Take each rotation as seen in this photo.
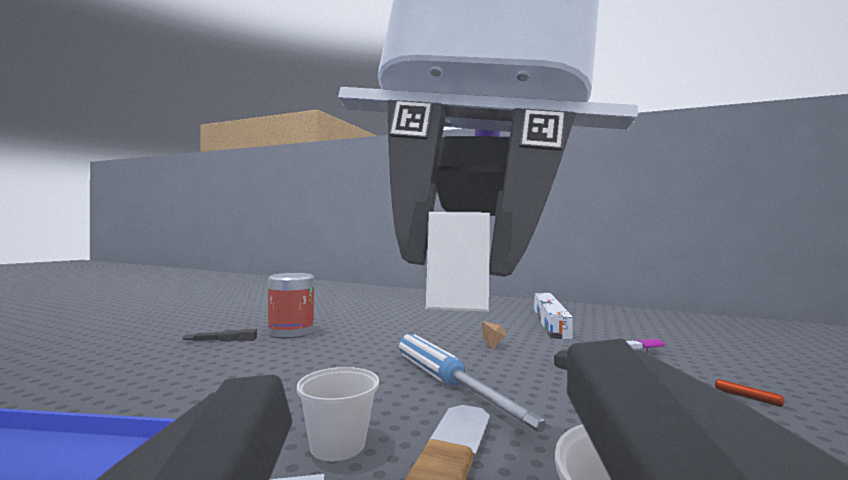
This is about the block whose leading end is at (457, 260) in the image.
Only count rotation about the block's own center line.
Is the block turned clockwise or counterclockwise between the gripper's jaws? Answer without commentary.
counterclockwise
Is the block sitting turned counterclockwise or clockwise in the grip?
counterclockwise
